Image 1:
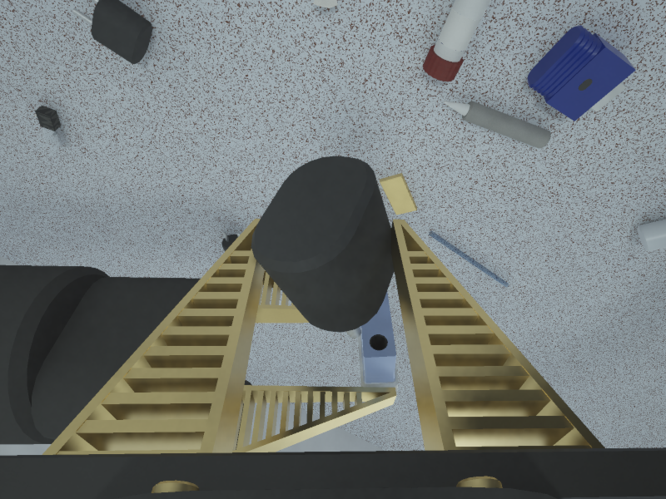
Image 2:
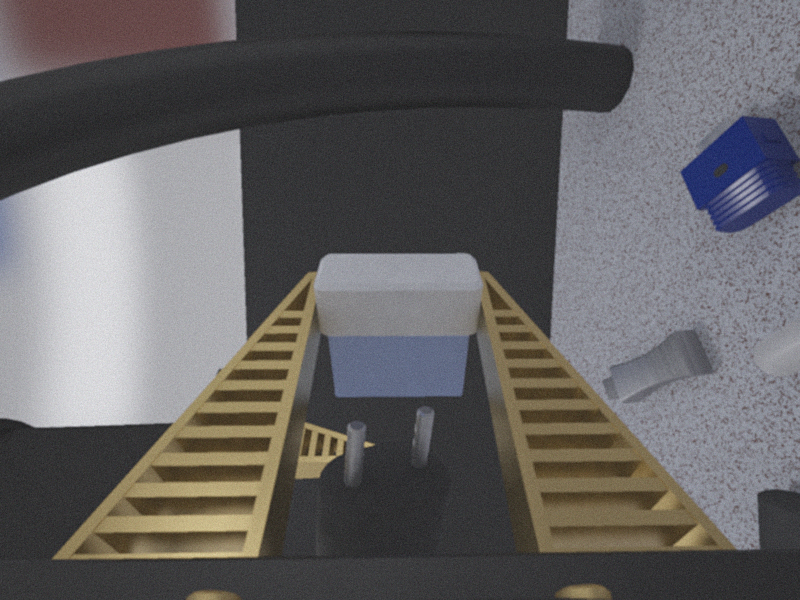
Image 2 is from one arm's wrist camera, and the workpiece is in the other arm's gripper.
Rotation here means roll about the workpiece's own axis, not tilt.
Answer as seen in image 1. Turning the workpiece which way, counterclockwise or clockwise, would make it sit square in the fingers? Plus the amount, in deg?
Counterclockwise, 24°
